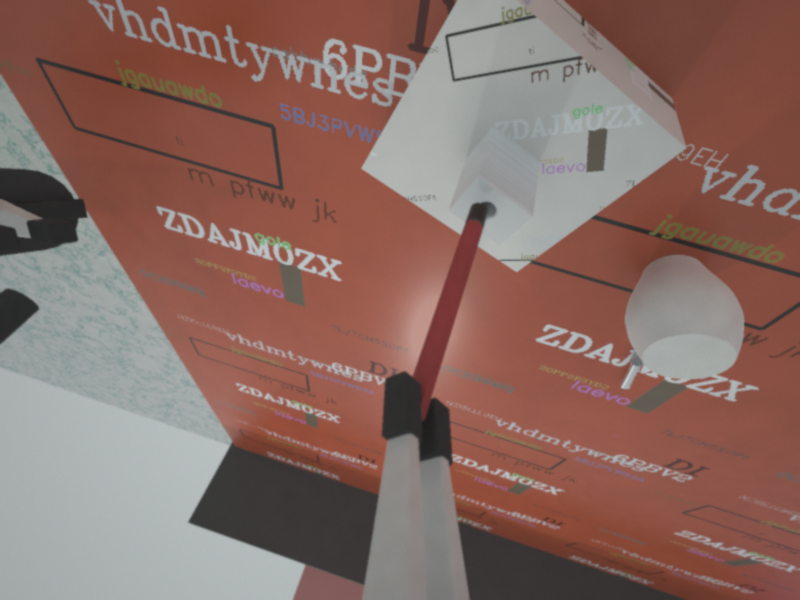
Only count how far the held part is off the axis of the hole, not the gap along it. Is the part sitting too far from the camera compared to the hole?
No
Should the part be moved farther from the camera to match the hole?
Yes
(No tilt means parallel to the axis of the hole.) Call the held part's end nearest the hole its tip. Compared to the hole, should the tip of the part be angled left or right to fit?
Left.
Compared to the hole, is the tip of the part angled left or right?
Right.
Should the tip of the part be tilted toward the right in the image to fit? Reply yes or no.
no
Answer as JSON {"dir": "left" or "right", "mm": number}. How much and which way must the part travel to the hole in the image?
{"dir": "right", "mm": 2.8}
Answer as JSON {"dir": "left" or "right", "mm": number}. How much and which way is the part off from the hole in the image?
{"dir": "left", "mm": 2.8}
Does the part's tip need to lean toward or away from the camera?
It needs to lean away from the camera.
